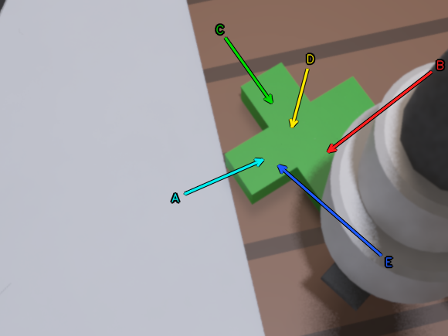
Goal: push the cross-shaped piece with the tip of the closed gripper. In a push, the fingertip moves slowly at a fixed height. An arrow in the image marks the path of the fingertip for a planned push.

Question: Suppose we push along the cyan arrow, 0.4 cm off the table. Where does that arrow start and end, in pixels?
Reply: From [185, 193] to [262, 160]

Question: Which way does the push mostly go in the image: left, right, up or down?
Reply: right

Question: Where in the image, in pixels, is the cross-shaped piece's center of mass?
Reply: [302, 140]

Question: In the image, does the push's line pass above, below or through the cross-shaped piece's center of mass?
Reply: Through it

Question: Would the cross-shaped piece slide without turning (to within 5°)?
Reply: Yes
